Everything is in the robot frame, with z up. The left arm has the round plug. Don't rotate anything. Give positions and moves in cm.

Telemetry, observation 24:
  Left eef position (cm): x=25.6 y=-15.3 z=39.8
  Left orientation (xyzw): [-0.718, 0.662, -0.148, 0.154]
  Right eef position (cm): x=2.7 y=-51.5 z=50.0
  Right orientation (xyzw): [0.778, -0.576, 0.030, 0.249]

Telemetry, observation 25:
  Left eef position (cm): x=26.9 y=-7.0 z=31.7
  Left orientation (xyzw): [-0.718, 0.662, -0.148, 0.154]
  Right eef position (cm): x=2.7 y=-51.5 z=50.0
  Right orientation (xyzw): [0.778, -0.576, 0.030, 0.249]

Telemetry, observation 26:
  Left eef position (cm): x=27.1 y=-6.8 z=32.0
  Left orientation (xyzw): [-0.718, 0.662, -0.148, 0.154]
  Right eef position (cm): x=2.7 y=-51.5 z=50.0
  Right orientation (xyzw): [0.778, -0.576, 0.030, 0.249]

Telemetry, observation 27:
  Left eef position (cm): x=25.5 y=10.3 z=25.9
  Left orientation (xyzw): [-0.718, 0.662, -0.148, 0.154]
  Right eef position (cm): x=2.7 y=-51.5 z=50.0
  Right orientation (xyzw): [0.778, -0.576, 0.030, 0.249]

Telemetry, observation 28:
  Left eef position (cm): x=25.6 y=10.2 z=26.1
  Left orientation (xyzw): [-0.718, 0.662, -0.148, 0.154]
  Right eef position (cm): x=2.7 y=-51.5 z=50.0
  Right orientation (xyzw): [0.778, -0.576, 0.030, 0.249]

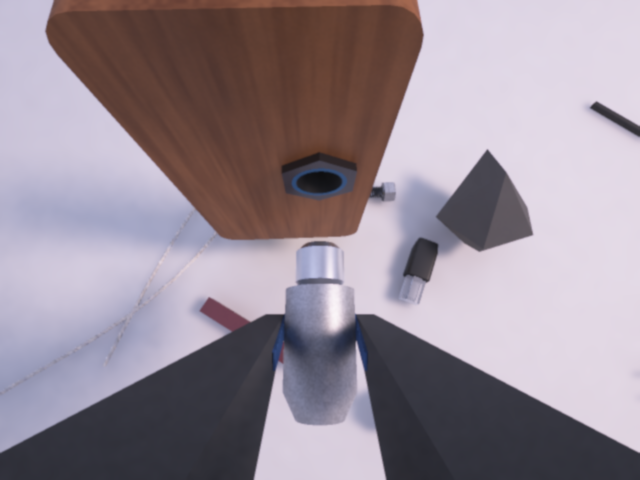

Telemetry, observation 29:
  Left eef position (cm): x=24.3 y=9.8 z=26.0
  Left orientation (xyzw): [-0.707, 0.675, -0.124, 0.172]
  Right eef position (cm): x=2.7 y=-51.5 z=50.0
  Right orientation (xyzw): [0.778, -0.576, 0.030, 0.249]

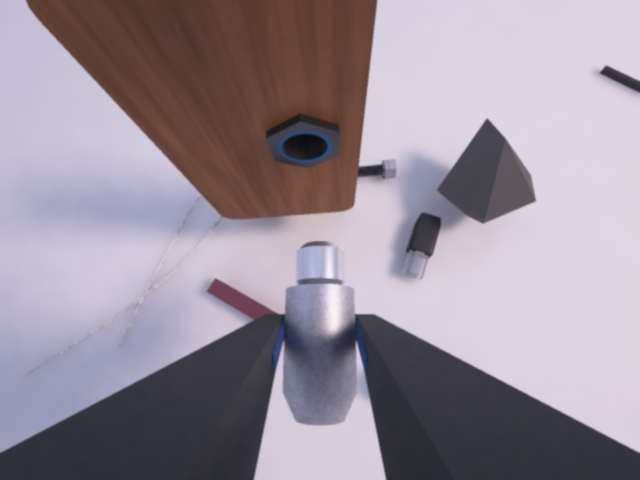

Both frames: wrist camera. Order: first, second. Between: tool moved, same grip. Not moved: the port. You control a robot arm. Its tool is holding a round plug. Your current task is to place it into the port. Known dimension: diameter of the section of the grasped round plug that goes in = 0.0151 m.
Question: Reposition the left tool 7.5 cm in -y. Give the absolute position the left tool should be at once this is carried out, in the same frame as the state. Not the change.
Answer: x=24.3 y=2.3 z=26.0
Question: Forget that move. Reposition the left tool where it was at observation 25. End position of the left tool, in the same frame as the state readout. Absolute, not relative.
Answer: x=26.9 y=-7.0 z=31.7
